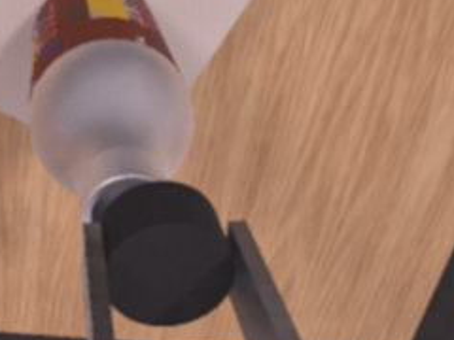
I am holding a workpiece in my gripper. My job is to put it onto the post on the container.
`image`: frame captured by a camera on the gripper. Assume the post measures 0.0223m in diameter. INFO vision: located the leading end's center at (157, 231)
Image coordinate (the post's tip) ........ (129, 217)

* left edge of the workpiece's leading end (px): (98, 243)
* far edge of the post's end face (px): (137, 253)
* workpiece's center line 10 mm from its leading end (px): (164, 258)
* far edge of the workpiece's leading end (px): (167, 276)
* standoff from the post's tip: 0.009 m
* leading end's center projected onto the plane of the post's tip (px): (152, 209)
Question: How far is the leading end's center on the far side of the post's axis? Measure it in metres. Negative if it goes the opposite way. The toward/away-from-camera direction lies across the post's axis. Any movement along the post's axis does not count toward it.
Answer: -0.001
